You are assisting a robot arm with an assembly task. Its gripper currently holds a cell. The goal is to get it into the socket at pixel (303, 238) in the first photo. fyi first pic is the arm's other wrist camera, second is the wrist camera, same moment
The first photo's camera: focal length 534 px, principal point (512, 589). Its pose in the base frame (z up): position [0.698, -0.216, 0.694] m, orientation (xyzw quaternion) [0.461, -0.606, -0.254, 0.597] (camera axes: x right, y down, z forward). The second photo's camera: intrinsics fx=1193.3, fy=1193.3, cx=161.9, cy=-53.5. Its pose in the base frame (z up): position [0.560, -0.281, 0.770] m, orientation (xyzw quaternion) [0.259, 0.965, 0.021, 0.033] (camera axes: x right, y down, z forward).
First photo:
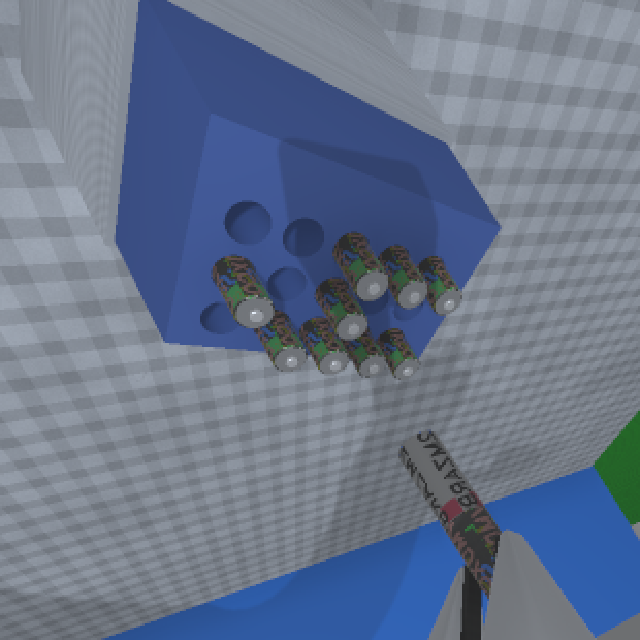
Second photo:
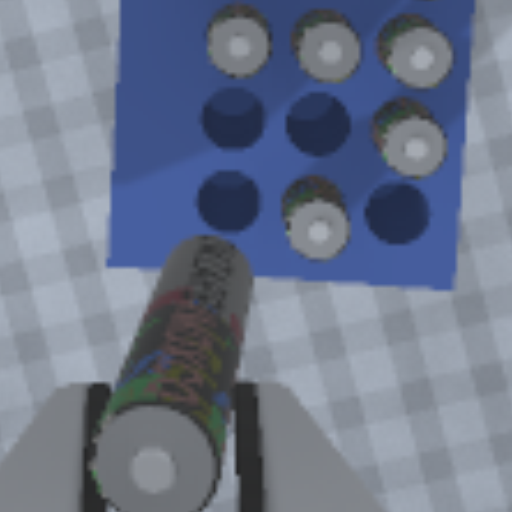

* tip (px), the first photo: (417, 445)
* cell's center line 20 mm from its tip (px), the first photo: (461, 513)
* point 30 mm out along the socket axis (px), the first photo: (354, 326)
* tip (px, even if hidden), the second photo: (207, 278)
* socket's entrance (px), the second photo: (233, 119)
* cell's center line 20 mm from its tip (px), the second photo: (188, 346)
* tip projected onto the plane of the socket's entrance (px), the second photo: (213, 144)
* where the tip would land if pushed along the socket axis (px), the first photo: (291, 222)

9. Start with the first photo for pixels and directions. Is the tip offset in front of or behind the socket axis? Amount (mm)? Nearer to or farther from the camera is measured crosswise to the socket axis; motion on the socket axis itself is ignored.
in front, 5.6 mm

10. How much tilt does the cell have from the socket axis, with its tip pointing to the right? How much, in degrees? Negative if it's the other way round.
-3

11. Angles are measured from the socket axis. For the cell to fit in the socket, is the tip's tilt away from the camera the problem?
Yes

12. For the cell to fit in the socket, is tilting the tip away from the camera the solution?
No

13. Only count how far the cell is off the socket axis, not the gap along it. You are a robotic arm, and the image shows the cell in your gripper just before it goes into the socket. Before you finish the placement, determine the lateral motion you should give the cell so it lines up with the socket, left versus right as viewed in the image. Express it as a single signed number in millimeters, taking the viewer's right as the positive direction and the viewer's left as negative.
+0.8 mm

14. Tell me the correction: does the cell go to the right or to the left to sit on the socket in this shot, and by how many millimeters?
To the right, 0.8 millimeters

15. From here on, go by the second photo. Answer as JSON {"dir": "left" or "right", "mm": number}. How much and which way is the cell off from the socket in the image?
{"dir": "left", "mm": 3.5}
